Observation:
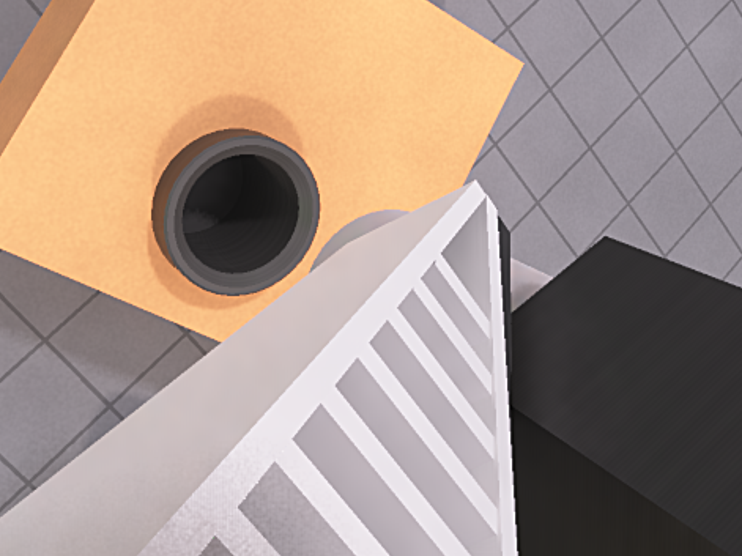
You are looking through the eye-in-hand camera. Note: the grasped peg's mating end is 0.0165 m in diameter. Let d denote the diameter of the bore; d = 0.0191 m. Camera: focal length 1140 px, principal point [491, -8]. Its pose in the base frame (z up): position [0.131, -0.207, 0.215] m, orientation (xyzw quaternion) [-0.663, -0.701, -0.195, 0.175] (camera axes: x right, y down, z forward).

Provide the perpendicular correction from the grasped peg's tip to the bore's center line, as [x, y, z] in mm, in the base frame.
[8.8, 11.3, 0.0]
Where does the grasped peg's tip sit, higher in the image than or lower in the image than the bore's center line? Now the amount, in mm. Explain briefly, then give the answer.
Tip at [377, 291], bore at [245, 216]
Gap along the axis ≈ 73.5 mm
Pushed straight in, it lands at [176, 162]
Its miss has a component of 61.0 px up in the image
Scale that way ≈ 6.39 px/mm
Offset = 61.0 / 6.39 = 9.5 mm
So: higher, 9.5 mm
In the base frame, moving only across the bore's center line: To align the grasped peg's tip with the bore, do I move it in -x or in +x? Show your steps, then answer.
Move right ≈ 10.7 mm, along [-0.07, 1.00, 0.00]
Move down in the image ≈ 9.6 mm, along [1.00, 0.07, 0.00]
x: 10.7 × -0.07 + 9.6 × 1.0 = 8.9 mm
So: +x
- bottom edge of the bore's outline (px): [246, 275]
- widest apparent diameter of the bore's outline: 126 px
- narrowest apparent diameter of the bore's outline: 111 px
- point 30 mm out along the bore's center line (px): [316, 262]
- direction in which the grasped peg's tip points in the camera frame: [-0.50, -0.04, 0.86]
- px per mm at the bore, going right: 6.2
